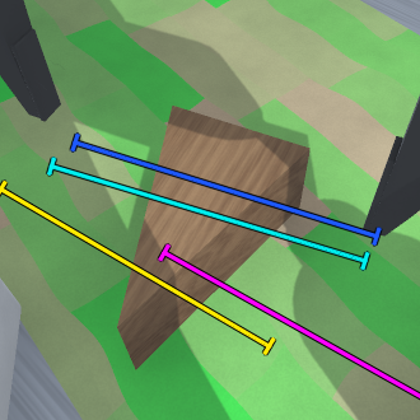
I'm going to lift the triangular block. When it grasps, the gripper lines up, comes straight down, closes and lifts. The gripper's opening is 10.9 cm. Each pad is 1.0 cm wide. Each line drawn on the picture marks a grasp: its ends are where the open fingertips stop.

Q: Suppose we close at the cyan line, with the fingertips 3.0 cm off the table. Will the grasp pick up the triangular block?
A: Yes.
